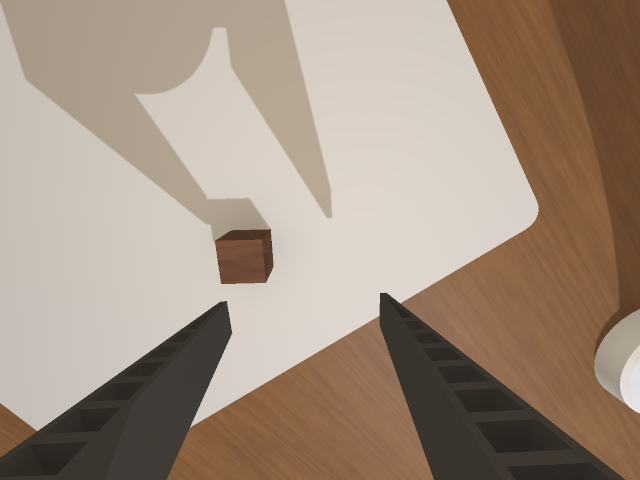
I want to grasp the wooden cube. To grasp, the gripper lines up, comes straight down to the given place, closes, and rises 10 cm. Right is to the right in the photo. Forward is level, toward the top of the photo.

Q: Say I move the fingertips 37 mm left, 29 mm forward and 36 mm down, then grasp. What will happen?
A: It's held firmly, and lifts cleanly.

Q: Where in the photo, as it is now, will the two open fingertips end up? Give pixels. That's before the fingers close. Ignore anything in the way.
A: (182, 239) and (304, 233)

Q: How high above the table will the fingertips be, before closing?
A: 21 mm
